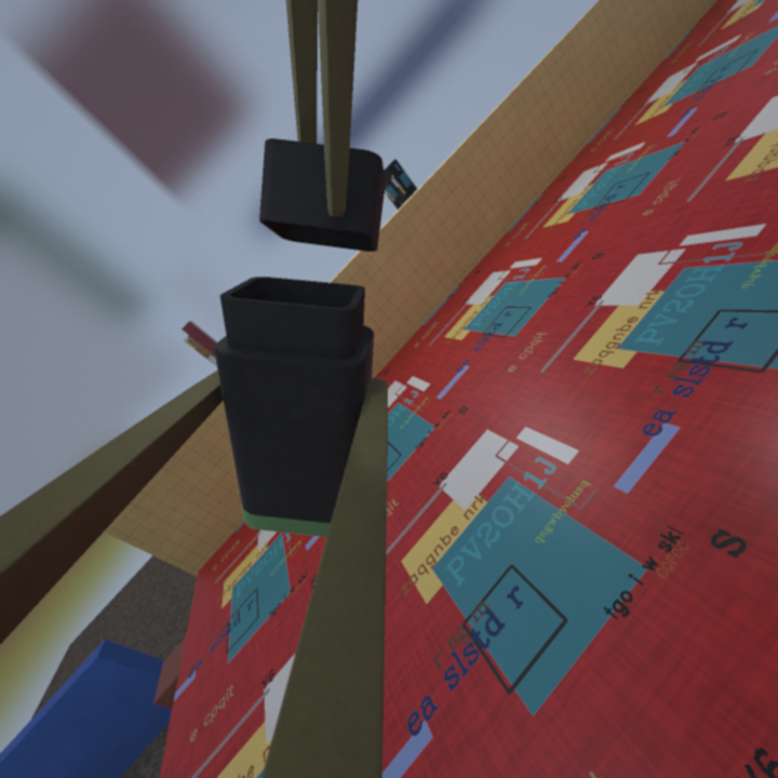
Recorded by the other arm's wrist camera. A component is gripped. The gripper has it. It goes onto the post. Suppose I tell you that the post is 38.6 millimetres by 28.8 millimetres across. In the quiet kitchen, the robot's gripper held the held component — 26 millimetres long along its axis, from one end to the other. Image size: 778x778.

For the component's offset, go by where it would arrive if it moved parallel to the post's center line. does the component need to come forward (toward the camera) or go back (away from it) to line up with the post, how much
forward, 40.8 mm
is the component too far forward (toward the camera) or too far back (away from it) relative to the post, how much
too far back, 40.8 mm
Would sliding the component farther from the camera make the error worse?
Yes
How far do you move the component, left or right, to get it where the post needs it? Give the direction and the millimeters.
8.7 mm left
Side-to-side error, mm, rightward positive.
8.7 mm
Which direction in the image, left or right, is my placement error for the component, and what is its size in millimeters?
Right, 8.7 mm
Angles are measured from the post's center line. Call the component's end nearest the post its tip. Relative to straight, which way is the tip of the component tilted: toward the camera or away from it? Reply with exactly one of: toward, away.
toward
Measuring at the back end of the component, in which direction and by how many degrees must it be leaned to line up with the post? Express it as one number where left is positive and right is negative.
+7°
